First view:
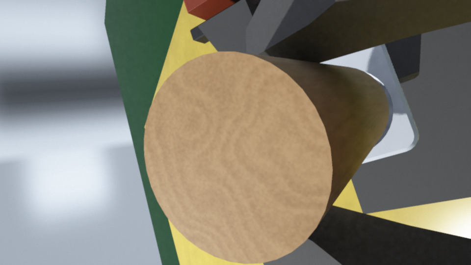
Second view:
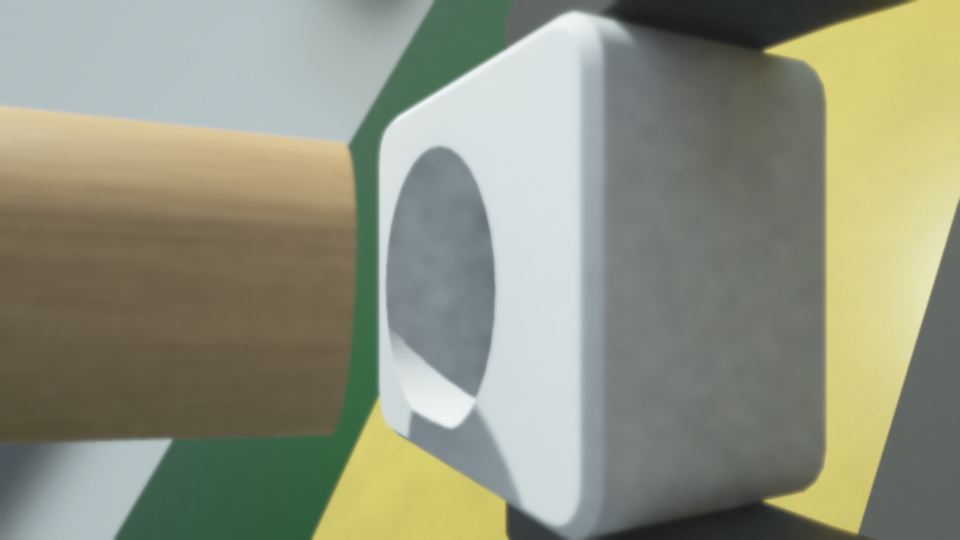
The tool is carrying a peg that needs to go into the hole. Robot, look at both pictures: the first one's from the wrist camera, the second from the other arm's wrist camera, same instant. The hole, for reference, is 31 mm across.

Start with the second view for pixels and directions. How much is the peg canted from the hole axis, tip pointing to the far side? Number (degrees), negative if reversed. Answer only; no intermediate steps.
-8
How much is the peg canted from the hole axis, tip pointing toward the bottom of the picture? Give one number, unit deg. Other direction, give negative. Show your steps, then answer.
Tip at (333,287)
20 mm back along its center line: (119,279)
If it were straight, that would be at (116,289)
The difference has a component of 10.1 px toward the top of the picture
At about 10.74 px/mm, that's 10.1 / 10.74 = 0.9 mm
Its rear end leans asin(0.9 / 20) = 3° that way, so its tip points toward the bottom of the picture
Final answer: 3
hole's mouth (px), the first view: (346,112)
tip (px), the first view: (340,112)
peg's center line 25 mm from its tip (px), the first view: (320,120)
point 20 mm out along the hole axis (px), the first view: (333,109)
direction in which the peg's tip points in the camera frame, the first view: [0.48, -0.15, 0.86]
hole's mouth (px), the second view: (430,287)
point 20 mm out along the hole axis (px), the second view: (240,289)
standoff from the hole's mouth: 10.8 mm
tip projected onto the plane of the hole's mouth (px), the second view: (428,287)
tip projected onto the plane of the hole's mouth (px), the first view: (346,113)
